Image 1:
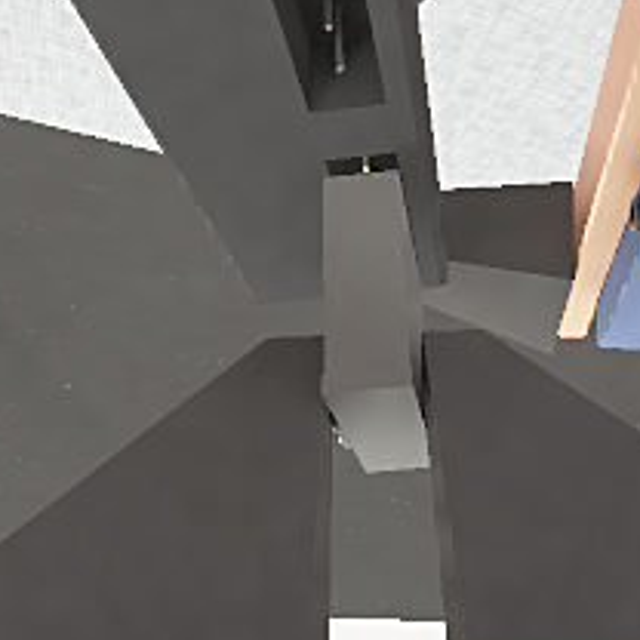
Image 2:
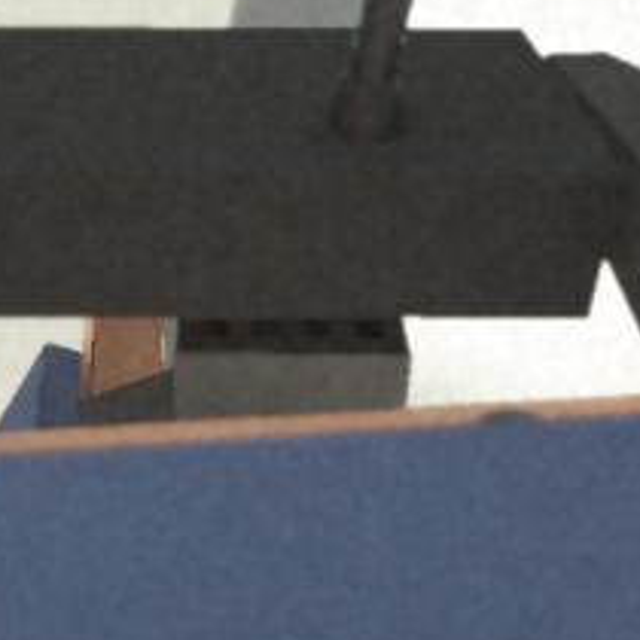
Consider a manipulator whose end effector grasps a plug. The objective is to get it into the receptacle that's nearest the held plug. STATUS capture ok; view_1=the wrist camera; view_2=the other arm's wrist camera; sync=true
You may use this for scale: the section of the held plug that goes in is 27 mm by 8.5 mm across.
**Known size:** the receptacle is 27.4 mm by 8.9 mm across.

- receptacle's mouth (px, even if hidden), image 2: (355, 271)
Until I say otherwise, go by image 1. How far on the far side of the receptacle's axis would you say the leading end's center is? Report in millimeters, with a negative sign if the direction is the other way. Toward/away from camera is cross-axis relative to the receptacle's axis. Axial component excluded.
-7.2
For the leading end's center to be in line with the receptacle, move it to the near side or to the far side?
far side
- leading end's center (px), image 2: (291, 326)
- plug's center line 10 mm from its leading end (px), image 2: (289, 387)
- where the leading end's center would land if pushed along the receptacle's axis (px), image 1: (375, 186)
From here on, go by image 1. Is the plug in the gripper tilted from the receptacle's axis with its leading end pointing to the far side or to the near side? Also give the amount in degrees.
0°
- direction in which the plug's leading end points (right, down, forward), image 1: [-0.06, -0.90, 0.43]
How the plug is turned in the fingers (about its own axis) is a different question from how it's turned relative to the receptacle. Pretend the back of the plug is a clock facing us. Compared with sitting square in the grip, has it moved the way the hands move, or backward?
It has moved backward, 7°.
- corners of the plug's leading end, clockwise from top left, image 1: (322, 176), (398, 167), (421, 283), (361, 289)
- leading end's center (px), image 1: (377, 235)
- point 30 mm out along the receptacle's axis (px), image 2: (341, 450)
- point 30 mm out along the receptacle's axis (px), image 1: (385, 423)
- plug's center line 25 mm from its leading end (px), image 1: (385, 424)
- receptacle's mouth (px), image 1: (376, 217)
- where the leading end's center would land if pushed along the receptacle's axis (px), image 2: (292, 277)
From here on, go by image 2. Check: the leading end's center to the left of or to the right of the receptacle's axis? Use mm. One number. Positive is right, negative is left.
-7.0
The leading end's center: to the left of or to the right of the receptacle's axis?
left
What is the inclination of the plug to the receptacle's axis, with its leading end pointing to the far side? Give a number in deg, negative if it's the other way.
0
